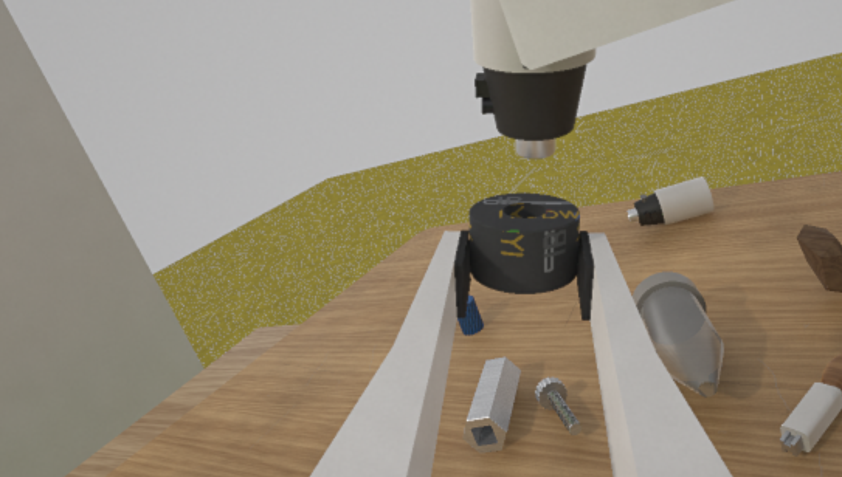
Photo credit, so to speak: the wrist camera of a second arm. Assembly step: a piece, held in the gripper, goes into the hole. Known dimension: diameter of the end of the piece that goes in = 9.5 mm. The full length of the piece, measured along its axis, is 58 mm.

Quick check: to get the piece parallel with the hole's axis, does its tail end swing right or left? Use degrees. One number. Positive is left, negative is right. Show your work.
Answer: Tip at (535, 151)
10 mm back along its center line: (535, 111)
If it were straight, that would be at (536, 109)
The difference has a component of 1.2 px left
At about 4.32 px/mm, that's 1.2 / 4.32 = 0.3 mm
Its tail end leans asin(0.3 / 10) = 2° that way, so its tip points right
Answer: -2
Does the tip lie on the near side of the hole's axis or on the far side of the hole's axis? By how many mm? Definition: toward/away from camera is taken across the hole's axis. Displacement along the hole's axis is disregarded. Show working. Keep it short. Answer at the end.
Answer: Tip at (535, 151), hole at (524, 210)
Gap along the axis ≈ 15.2 mm
Pushed straight in, it lands at (534, 210)
Its miss has a component of 0.3 px to the near side
Scale that way ≈ 1.4 px/mm
Offset = 0.3 / 1.4 = 0.2 mm
Answer: 0.2 mm to the near side
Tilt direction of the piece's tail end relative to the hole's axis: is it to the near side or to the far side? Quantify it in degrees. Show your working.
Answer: If it were straight, the piece would be seen about 76° from end-on
It's seen about 66° from end-on
Its tail end leans 76 - 66 = 10° to the near side, so its tip points to the far side
Answer: 10° to the near side
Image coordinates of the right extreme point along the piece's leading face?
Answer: (554, 150)
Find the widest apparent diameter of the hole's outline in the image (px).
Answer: 44
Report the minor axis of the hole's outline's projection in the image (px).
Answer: 15
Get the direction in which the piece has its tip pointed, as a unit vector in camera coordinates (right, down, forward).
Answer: [0.04, 0.88, 0.48]
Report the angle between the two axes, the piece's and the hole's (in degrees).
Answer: 10
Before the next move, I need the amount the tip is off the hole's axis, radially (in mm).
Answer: 2.5
